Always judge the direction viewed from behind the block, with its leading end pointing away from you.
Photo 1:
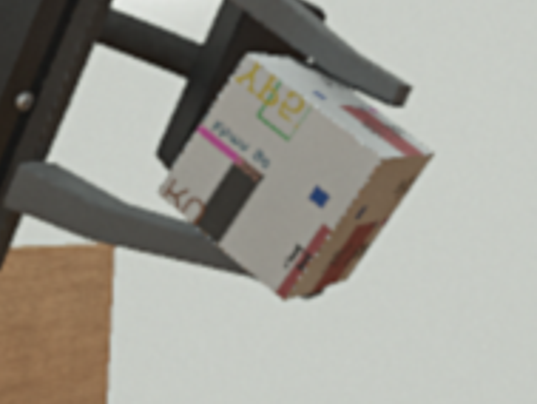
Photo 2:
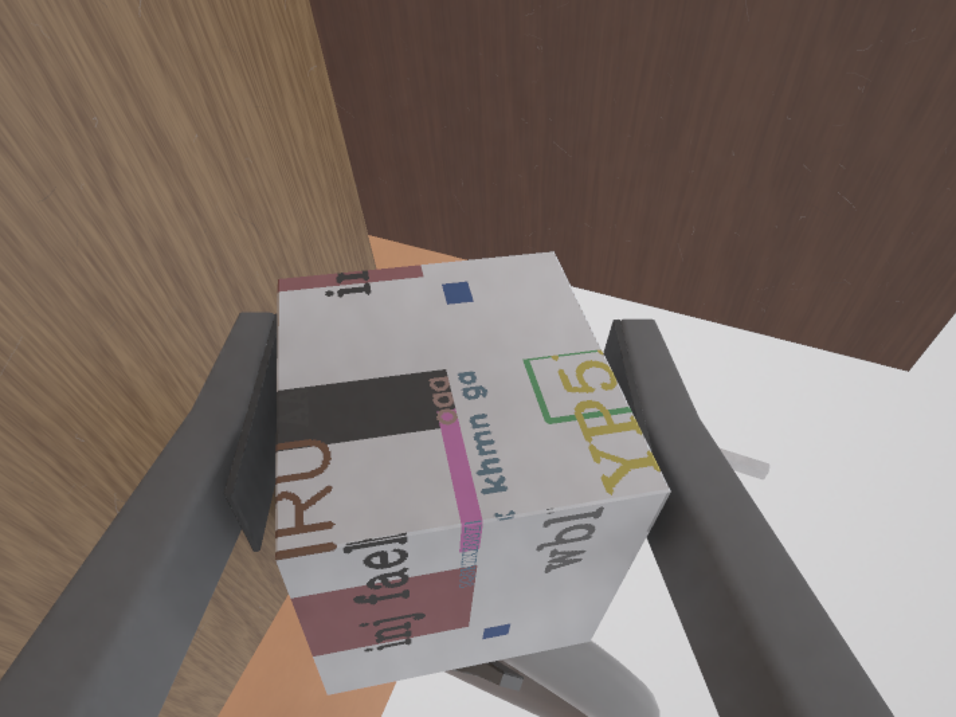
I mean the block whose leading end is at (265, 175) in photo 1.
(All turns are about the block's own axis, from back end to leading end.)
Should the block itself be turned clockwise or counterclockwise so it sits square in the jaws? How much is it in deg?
Clockwise, 11.3 degrees

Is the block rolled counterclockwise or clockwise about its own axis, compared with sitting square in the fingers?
Counterclockwise
